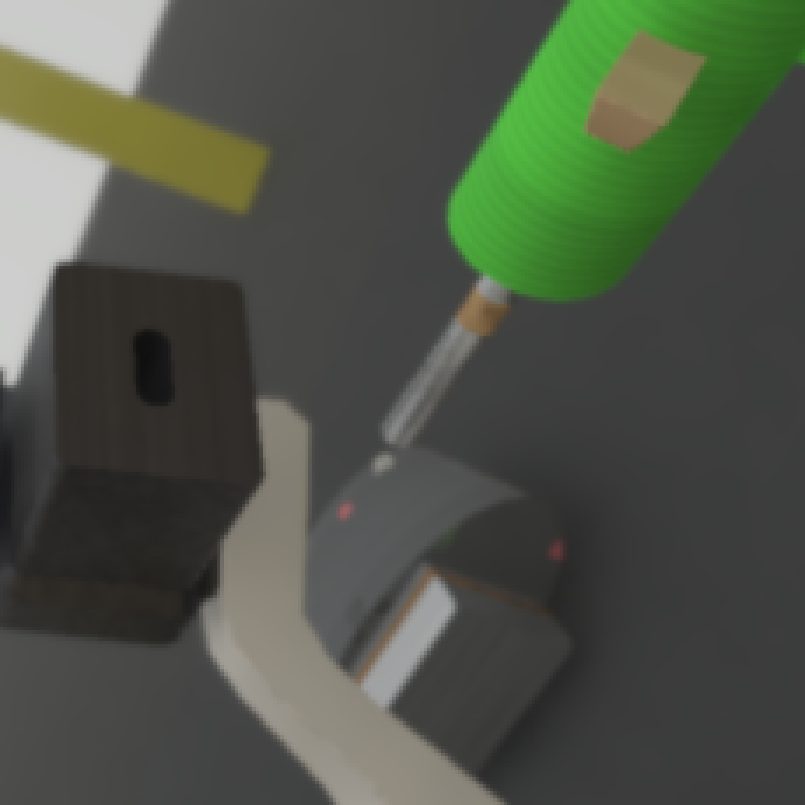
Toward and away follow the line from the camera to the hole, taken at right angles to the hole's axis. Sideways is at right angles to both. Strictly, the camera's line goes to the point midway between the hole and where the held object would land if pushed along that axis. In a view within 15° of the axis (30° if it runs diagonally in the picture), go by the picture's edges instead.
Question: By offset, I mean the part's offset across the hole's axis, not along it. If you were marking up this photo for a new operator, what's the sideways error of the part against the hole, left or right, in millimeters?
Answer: Right, 15.8 mm
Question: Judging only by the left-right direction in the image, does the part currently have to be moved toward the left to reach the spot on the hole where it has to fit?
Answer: Yes
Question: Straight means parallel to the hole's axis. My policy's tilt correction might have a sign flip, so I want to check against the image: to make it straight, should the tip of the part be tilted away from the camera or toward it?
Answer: The tip should be tilted away from the camera.
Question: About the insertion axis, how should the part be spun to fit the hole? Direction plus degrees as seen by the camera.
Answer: CCW 33.3°
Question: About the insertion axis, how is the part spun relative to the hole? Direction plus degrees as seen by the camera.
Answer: CW 33.3°
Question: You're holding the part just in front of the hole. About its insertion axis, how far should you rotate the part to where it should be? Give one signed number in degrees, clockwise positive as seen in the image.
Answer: -33.3°
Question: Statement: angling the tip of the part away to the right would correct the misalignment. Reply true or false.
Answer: false
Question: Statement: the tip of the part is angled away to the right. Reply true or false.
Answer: true
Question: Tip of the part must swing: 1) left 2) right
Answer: 1
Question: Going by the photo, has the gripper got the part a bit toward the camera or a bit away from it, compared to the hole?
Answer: A bit toward the camera, 4.8 mm.
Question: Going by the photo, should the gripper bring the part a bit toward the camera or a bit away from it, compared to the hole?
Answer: A bit away from the camera, 4.8 mm.
